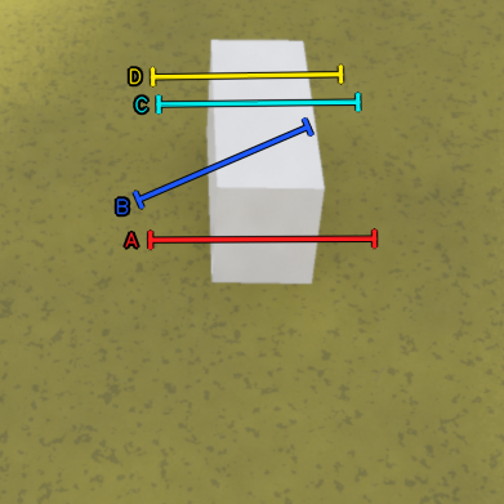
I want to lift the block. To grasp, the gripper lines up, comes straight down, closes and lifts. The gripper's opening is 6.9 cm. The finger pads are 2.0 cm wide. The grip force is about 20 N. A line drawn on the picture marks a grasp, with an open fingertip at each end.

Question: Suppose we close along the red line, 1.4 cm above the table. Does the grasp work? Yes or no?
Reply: Yes
